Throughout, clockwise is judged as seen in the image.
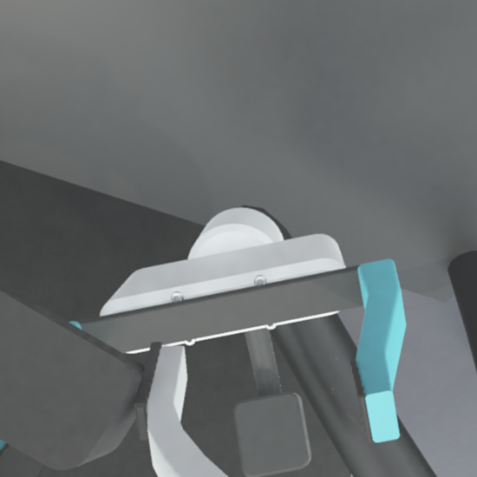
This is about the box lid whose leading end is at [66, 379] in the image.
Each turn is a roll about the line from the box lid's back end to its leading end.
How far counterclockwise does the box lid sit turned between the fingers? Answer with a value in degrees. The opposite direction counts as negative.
-31
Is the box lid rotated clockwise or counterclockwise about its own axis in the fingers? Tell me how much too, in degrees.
31 deg clockwise
